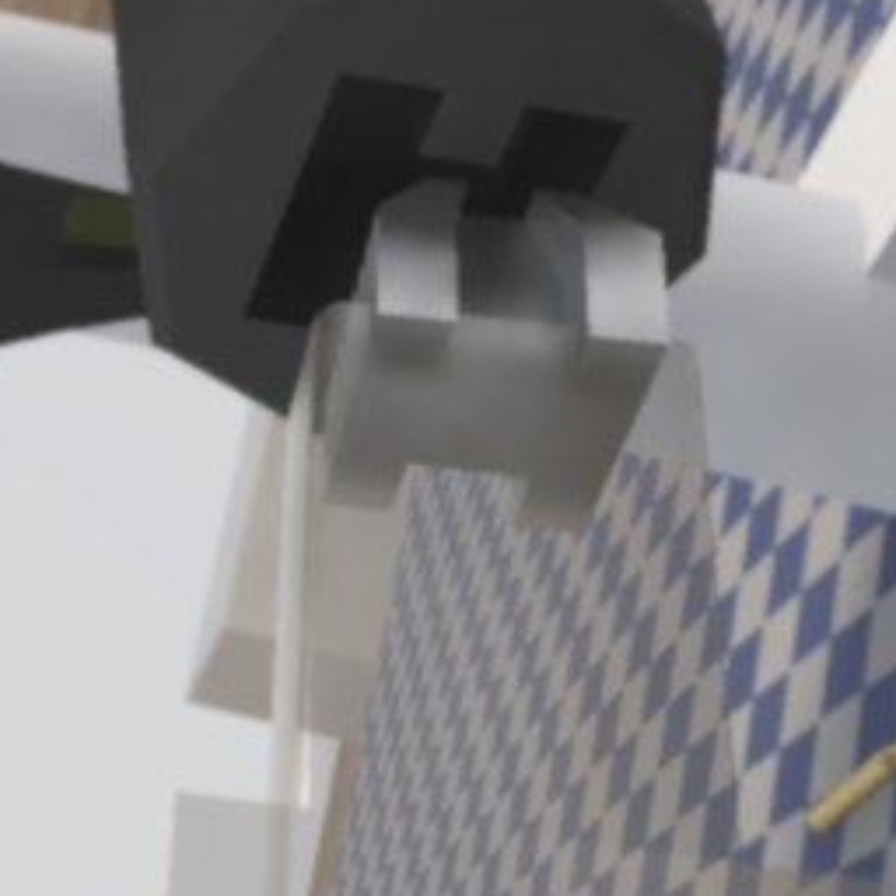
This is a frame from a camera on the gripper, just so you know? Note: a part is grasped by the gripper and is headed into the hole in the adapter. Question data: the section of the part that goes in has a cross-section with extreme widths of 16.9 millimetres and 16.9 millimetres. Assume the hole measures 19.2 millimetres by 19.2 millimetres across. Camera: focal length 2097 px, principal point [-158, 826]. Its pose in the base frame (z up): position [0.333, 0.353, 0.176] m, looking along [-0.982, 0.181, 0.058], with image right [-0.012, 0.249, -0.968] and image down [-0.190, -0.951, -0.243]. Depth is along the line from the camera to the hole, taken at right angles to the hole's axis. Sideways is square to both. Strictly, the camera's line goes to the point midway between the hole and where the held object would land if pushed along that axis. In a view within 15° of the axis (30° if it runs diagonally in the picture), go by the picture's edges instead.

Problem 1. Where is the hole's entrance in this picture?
[427, 224]
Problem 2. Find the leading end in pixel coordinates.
[482, 242]
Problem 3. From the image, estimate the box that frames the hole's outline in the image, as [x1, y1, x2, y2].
[248, 77, 620, 355]
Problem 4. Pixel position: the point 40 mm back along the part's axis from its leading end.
[489, 732]
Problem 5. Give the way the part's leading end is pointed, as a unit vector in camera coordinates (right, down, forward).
[0.15, -0.83, 0.53]
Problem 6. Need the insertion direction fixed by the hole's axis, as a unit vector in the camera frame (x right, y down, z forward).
[0.03, -0.78, 0.62]
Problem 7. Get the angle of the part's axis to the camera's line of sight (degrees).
42°
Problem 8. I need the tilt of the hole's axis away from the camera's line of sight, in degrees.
38°
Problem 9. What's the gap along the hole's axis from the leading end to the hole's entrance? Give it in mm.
1 mm
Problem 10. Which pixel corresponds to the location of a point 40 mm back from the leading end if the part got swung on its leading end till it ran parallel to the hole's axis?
[597, 693]
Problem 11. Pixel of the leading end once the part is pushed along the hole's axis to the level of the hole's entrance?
[479, 231]
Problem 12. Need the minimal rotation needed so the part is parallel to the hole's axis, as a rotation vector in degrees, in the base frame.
[6, 2, 6]
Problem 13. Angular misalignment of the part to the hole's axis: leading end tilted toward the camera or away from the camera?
Toward
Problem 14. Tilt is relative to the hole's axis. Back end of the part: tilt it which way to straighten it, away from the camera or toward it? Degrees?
Toward the camera, 3°
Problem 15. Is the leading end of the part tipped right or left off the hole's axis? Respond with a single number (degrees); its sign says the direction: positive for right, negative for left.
+9
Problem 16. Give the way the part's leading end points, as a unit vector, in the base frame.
[-0.36, 0.93, 0.09]
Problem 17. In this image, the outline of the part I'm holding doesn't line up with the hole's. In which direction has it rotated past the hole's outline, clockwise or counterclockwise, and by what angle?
Counterclockwise, 9°.
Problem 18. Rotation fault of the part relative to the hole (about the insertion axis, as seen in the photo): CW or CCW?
CCW
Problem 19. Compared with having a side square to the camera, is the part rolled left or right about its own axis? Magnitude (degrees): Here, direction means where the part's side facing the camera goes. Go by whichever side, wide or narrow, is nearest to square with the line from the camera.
Right, 15°
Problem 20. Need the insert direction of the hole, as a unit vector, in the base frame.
[-0.46, 0.87, 0.19]
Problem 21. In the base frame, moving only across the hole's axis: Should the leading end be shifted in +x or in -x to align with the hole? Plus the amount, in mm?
0 mm
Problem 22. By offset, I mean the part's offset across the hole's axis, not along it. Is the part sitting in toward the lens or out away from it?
out
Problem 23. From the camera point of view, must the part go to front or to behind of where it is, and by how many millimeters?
To front, 2 mm
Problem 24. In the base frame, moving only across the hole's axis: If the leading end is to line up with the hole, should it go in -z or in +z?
+z
